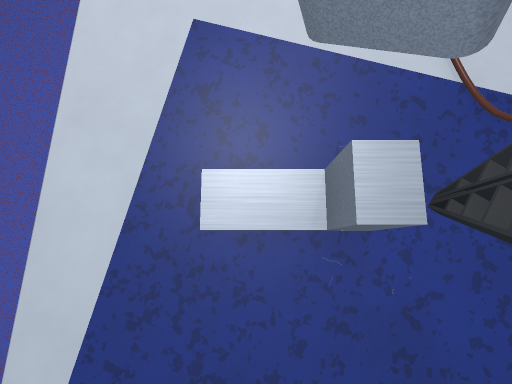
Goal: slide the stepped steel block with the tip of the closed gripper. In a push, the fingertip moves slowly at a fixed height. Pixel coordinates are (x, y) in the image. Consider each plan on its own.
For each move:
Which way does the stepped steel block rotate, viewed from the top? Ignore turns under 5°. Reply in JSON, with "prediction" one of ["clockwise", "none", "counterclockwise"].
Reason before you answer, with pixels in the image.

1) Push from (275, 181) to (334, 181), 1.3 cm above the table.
Center of mass: (332, 195)
Looking along the push, its line passes 1.2 cm left of the center of mass.
Pushing on the left turns it clockwise.
Answer: {"prediction": "clockwise"}

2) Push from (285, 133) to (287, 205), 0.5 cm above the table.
Center of mass: (332, 195)
Looking along the push, its line passes 2.7 cm right of the center of mass.
Pushing on the right turns it counterclockwise.
Answer: {"prediction": "counterclockwise"}

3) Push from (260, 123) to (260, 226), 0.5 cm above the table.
Center of mass: (332, 195)
Looking along the push, its line passes 4.6 cm right of the center of mass.
Pushing on the right turns it counterclockwise.
Answer: {"prediction": "counterclockwise"}
